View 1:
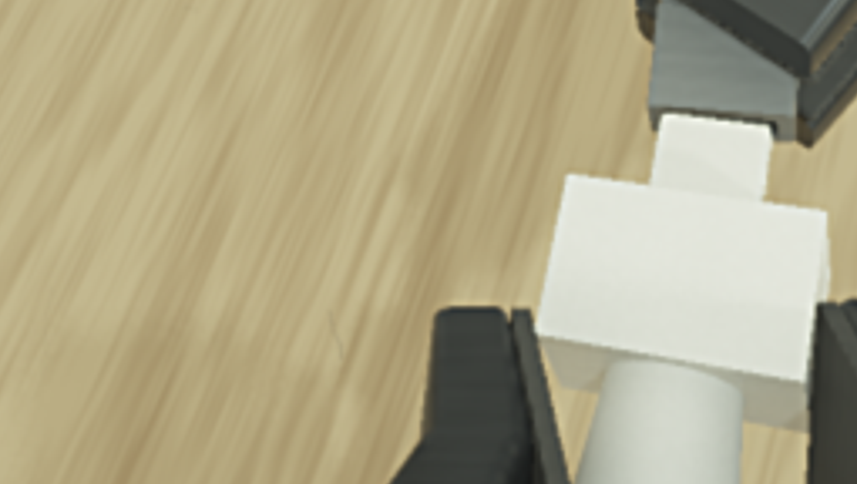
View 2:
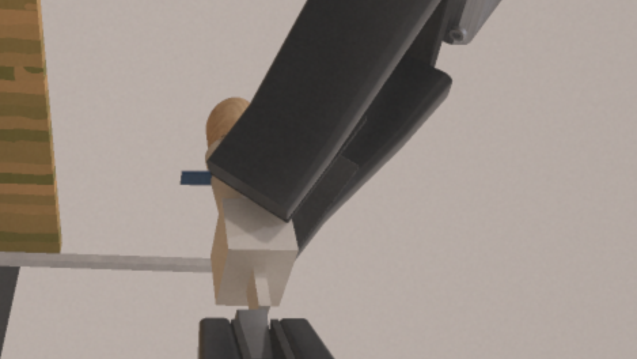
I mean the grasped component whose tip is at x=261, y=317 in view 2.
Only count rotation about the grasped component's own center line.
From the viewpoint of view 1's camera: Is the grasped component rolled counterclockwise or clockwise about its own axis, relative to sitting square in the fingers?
counterclockwise

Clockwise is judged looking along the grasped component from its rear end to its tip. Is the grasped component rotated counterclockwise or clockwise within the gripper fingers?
counterclockwise

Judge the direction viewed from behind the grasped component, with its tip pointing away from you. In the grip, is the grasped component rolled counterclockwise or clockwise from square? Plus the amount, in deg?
counterclockwise, 15°
